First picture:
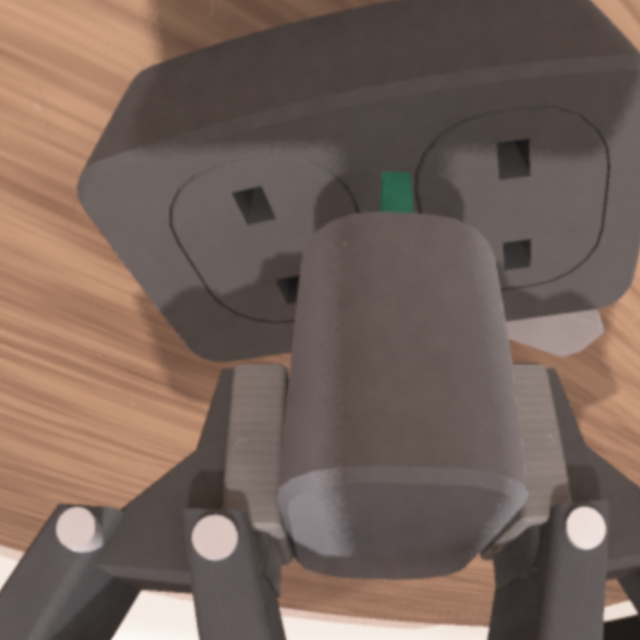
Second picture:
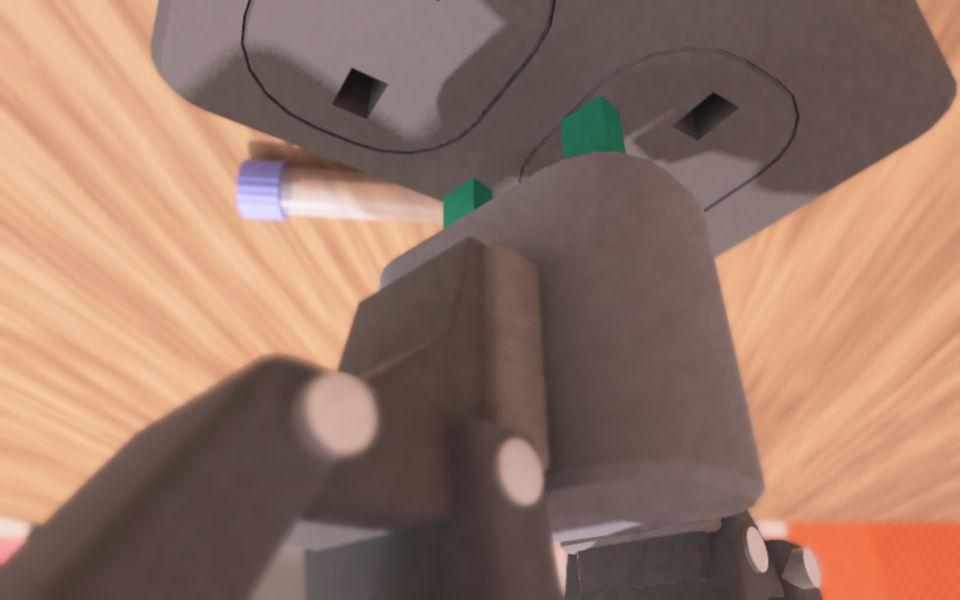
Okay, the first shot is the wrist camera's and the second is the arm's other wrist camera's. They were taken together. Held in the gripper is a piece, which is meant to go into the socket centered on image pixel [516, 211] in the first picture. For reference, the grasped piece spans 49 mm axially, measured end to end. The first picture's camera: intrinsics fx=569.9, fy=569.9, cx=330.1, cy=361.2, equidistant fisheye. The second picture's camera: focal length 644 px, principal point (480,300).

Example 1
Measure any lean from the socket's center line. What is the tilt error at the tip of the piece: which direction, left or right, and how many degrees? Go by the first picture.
Right, 2.3°

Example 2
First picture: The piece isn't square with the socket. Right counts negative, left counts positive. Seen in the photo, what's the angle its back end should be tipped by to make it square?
-2.3°

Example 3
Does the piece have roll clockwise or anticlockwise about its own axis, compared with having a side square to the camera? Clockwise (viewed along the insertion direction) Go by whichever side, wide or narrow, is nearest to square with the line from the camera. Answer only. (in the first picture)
Clockwise

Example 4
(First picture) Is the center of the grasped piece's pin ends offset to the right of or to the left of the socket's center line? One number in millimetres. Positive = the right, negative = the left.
-22

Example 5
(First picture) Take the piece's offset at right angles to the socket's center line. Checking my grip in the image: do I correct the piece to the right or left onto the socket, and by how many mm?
Right, 22 mm

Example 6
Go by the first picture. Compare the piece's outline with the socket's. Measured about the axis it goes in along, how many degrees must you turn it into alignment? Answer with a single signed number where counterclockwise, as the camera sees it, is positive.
+14.8 degrees
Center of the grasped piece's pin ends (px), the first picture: (389,239)
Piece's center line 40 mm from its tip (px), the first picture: (392,475)
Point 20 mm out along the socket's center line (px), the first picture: (542,300)
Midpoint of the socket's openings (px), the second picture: (392,36)
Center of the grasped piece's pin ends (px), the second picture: (523,155)
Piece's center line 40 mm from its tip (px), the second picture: (541,438)
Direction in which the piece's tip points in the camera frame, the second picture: [-0.01, -0.88, 0.48]
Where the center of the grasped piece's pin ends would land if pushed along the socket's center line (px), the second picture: (523,123)
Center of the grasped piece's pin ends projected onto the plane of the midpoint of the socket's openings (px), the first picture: (386,215)

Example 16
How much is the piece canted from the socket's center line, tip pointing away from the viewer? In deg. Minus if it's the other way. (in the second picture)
-1.0

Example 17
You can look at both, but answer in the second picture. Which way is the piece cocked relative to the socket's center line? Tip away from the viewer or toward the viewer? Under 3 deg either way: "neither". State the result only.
neither

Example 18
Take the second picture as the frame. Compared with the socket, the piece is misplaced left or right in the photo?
Right

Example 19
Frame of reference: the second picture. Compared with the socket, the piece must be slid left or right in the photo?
Left
